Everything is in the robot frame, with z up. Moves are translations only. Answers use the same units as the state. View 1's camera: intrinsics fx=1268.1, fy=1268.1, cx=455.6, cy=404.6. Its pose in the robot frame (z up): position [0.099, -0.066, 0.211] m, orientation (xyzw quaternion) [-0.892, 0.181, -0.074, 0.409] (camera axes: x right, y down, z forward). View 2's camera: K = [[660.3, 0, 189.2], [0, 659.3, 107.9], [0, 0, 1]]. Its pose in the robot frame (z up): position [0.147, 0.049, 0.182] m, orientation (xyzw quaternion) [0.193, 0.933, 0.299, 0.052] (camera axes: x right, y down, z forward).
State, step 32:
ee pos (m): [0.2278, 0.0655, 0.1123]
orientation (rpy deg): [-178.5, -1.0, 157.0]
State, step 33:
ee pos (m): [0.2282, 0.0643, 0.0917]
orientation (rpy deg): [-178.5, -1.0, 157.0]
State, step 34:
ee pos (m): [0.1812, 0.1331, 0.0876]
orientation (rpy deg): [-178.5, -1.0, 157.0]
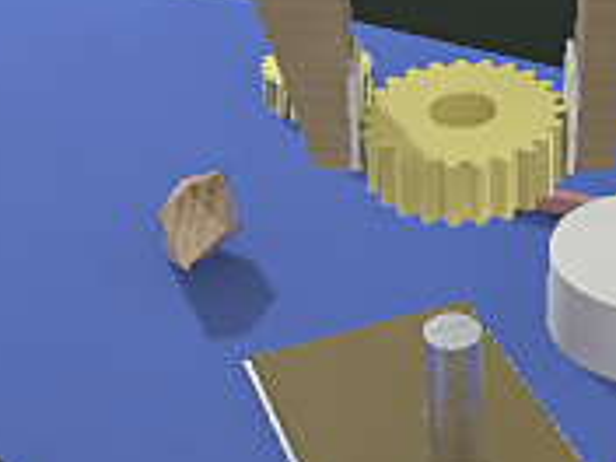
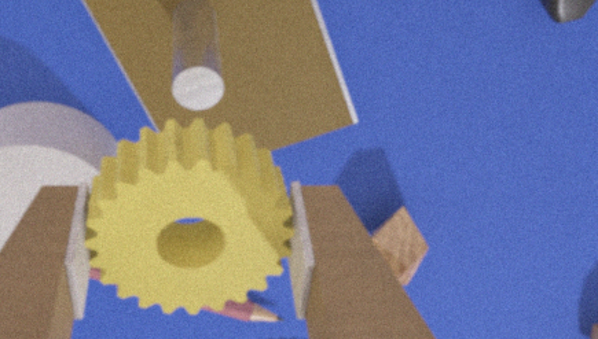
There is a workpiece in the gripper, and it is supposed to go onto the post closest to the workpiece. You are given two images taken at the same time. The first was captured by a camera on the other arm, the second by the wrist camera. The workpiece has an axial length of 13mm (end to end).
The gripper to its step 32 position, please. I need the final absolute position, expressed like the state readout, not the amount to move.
[0.2278, 0.0655, 0.1123]
